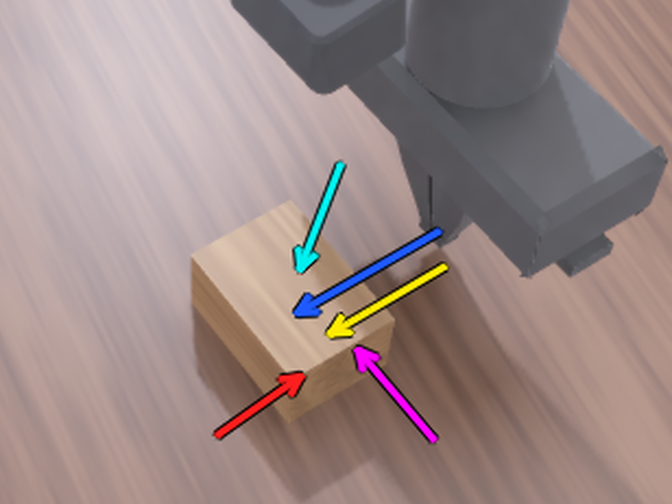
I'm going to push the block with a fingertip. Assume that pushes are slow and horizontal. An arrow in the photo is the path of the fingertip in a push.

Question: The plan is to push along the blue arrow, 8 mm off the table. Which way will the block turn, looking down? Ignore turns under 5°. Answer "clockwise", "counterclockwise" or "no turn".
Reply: no turn
